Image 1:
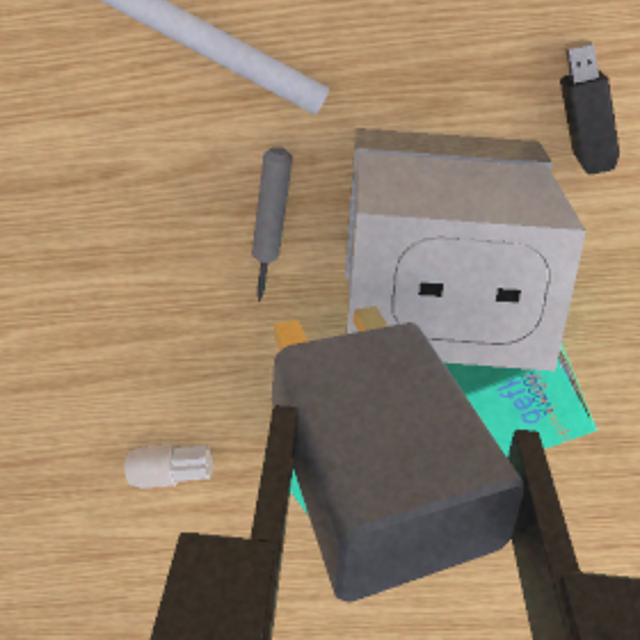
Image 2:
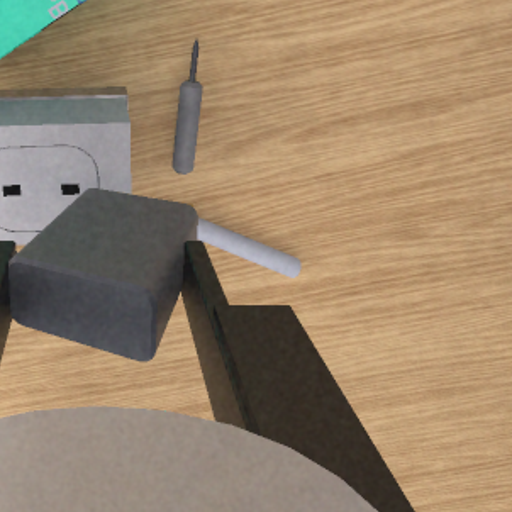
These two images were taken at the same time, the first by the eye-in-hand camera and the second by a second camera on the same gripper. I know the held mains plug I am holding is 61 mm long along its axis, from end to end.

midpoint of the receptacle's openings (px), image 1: (469, 292)
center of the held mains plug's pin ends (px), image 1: (325, 319)
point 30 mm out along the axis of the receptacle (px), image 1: (488, 370)
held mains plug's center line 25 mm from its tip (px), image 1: (360, 390)
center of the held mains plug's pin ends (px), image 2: (152, 202)
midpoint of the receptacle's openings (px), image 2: (41, 189)
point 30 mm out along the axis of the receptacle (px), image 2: (29, 229)
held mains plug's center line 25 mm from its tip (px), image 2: (128, 236)
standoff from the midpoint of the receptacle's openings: 15 mm
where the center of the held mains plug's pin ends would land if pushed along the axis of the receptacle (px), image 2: (148, 184)
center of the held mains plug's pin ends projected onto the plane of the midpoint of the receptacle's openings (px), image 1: (328, 284)
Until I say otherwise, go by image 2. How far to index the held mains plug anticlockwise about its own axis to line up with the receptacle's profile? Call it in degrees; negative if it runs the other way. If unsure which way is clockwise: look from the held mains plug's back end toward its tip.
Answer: 1.5
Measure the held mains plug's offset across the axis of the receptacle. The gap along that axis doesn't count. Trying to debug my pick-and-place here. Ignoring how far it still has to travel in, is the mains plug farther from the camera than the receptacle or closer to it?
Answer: Closer
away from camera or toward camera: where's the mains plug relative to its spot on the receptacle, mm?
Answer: toward camera, 3 mm
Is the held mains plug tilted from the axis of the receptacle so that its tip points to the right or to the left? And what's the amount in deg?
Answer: 22.6° right
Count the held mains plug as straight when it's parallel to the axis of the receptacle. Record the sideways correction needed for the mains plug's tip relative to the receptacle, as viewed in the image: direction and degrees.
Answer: Left, 22.6°
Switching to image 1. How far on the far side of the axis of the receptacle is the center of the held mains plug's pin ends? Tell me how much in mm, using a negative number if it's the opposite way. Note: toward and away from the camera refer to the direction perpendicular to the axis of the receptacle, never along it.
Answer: -5
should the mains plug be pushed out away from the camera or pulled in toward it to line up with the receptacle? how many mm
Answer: pushed out away from the camera, 5 mm
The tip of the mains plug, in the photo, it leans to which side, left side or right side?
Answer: left
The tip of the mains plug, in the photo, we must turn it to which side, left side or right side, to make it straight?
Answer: right
